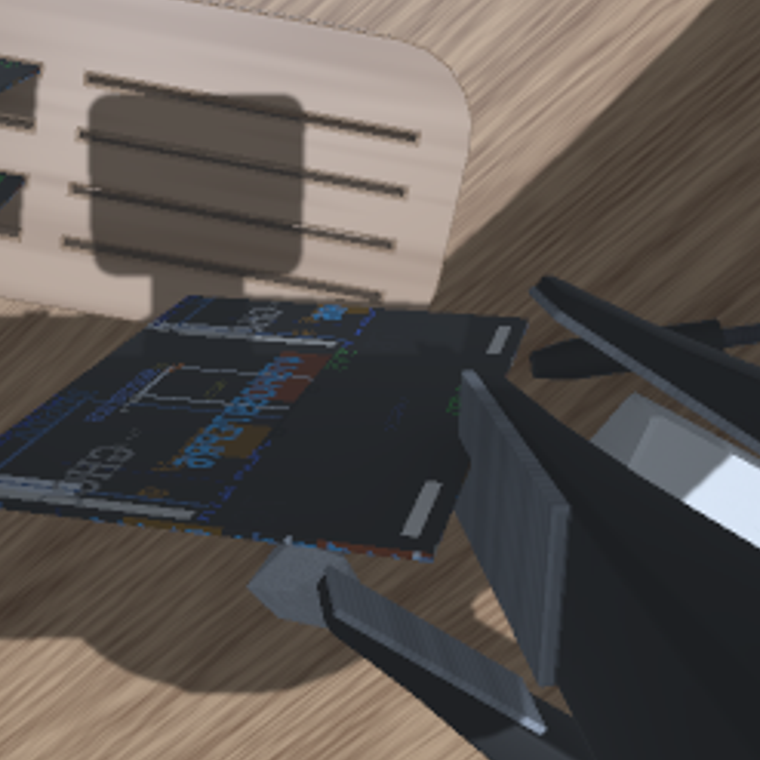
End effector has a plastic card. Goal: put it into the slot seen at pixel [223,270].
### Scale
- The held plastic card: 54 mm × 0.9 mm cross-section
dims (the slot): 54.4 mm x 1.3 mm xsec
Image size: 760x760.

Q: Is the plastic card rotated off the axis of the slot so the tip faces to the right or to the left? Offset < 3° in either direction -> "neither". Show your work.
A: Tip at (352, 308)
50 mm back along its center line: (262, 411)
If it were straight, that would be at (395, 401)
The difference has a component of 130.2 px to the left
At about 8.17 px/mm, that's 130.2 / 8.17 = 15.9 mm
Its rear end leans asin(15.9 / 50) = 19° that way, so its tip points to the right
=> right
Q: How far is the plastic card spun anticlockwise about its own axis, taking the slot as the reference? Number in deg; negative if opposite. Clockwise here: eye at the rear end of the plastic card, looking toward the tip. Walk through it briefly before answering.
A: Across its tip, its midline runs from (197, 298) to (519, 320)
Matched to the slot, that would run from (199, 269) to (514, 350)
So it's rolled about 11° anticlockwise
=> 11
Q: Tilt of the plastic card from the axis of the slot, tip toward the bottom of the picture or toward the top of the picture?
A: up
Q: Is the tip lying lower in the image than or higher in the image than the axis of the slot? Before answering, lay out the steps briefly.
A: Tip at (352, 308), slot at (223, 270)
Gap along the axis ≈ 18.9 mm
Pushed straight in, it lands at (340, 283)
Its miss has a component of 13.2 px toward the bottom of the picture
Scale that way ≈ 5.85 px/mm
Offset = 13.2 / 5.85 = 2.3 mm
=> lower
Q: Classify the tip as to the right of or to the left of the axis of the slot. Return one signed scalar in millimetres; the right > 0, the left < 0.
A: 19.8
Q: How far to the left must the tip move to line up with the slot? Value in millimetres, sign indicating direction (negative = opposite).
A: 19.8
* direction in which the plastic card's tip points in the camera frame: [0.31, -0.35, 0.88]
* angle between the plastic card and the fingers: 19°
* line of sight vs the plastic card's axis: 19°
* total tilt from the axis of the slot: 19°
